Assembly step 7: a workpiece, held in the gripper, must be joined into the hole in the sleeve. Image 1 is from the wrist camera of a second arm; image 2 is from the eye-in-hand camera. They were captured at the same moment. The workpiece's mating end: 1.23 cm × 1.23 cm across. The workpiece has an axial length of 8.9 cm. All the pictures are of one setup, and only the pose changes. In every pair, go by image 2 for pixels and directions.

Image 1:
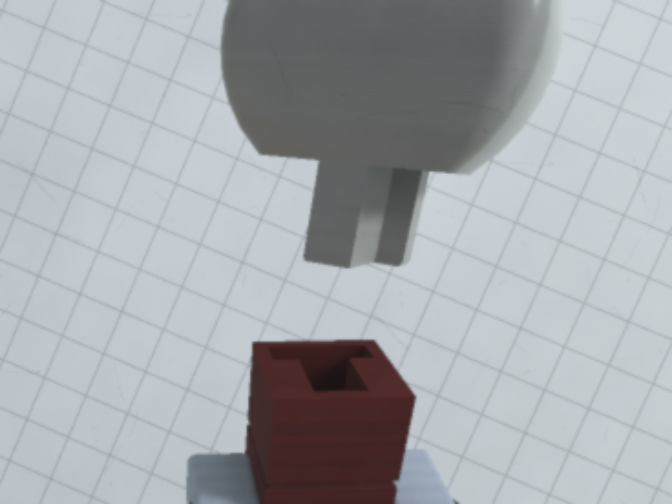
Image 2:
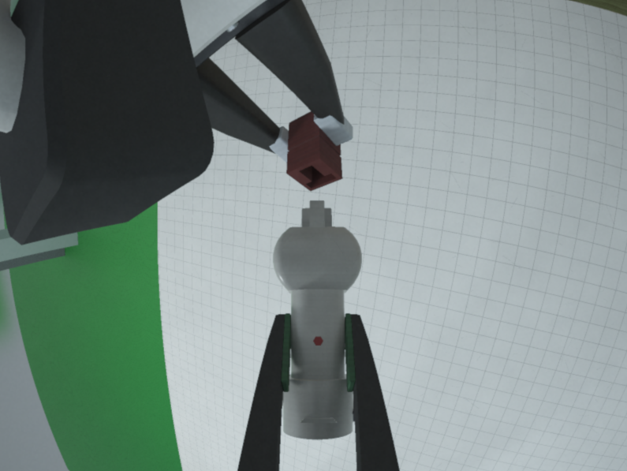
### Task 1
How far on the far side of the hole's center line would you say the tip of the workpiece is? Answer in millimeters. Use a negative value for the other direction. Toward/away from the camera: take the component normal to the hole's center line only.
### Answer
3.1
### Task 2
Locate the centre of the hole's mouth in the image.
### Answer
[314, 176]

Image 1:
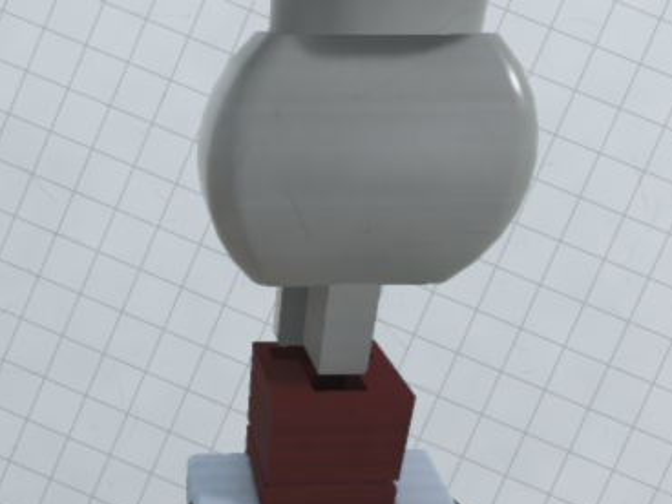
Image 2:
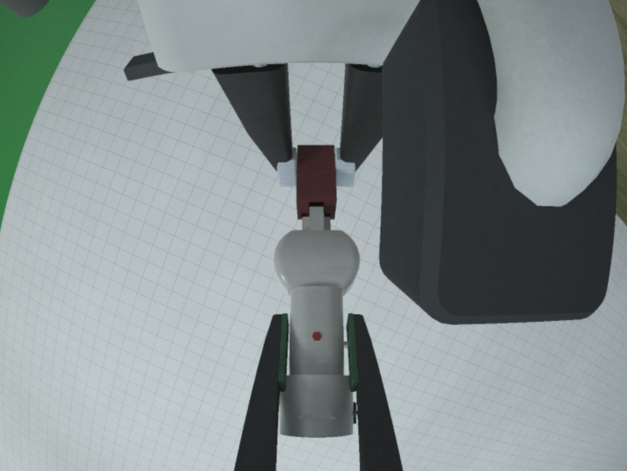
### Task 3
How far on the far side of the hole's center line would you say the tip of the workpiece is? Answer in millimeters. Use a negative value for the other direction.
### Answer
0.0
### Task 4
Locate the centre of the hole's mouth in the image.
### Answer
[316, 210]

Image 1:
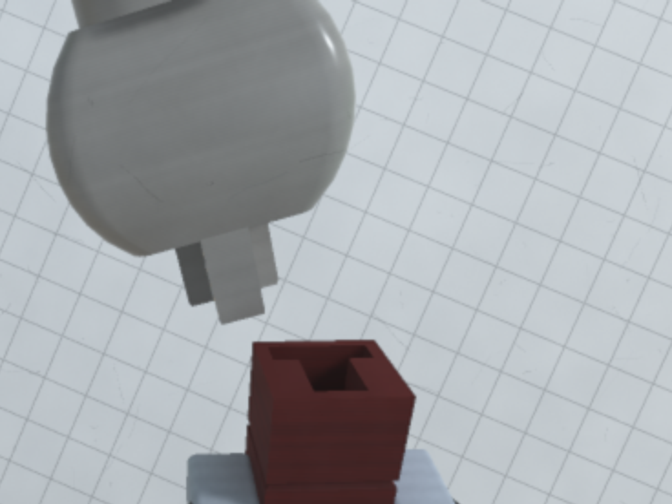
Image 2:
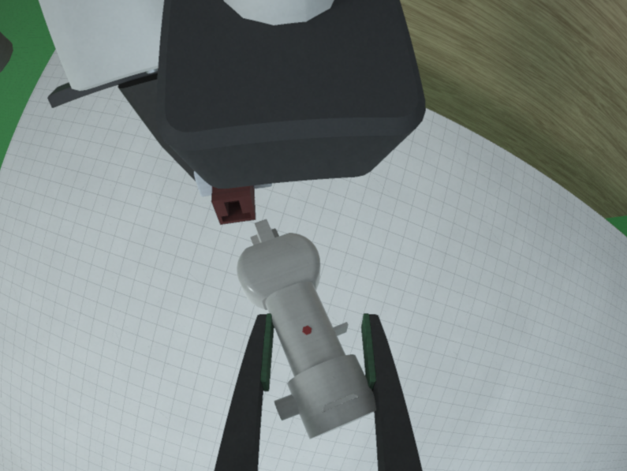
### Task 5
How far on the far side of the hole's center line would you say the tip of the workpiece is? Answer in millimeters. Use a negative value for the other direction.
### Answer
6.2
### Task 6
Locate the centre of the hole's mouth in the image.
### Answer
[234, 211]
